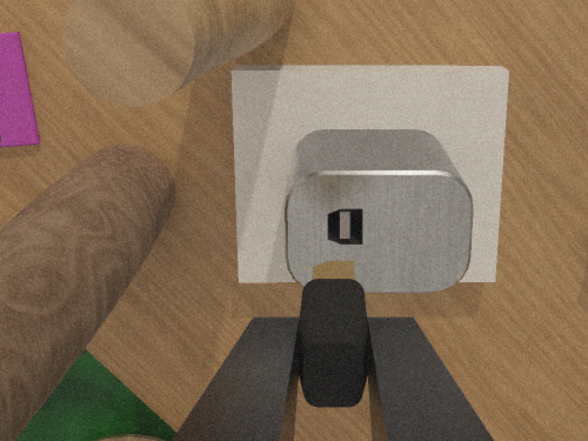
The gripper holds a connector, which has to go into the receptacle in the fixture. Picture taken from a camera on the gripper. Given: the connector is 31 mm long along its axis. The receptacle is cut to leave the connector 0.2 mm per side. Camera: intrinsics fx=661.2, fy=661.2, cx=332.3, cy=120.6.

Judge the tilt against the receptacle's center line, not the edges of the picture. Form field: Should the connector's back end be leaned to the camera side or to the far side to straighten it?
The back end should be leaned 3.3° to the far side.
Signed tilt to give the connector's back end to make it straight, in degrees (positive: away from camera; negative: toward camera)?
+3.3°
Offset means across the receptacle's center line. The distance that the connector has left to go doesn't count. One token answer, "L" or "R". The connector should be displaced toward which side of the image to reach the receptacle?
R
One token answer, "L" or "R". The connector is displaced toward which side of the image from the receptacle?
L
